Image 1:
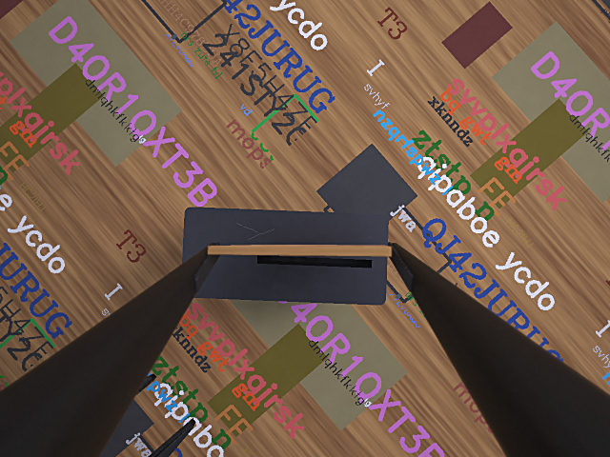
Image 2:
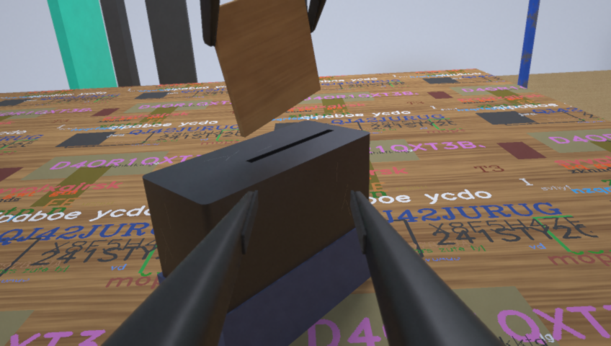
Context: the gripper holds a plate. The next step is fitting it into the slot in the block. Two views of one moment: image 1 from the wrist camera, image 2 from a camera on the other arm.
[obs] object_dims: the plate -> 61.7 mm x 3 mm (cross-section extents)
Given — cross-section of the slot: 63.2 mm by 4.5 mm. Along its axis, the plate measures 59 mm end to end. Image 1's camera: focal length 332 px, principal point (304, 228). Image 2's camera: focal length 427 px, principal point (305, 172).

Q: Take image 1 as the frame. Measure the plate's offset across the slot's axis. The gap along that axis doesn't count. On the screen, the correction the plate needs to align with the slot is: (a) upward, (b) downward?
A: (b) downward
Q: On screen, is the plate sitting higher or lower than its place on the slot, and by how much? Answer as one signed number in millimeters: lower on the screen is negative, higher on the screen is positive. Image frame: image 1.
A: +8 mm
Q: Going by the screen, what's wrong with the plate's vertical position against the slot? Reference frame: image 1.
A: It's high
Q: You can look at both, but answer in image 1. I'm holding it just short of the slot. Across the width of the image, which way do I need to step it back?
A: To the left.
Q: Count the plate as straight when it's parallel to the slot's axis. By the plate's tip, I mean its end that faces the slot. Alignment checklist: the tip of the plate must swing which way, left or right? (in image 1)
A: left
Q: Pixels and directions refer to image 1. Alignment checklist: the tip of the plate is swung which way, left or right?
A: right
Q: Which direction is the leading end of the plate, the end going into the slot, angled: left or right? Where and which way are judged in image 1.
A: right
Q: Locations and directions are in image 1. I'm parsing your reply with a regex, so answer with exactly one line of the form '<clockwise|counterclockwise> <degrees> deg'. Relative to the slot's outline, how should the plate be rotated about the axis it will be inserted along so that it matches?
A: clockwise 2.3 deg
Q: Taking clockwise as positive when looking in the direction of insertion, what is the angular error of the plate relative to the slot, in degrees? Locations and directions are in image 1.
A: -2.3°
